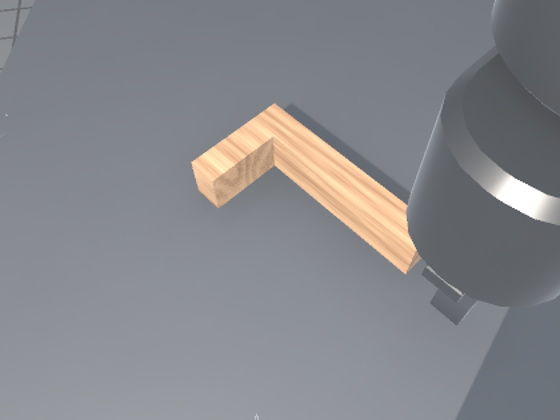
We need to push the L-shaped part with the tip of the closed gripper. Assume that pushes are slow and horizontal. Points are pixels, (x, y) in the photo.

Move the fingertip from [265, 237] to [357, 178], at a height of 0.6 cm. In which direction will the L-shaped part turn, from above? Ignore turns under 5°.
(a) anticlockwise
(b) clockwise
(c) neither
a
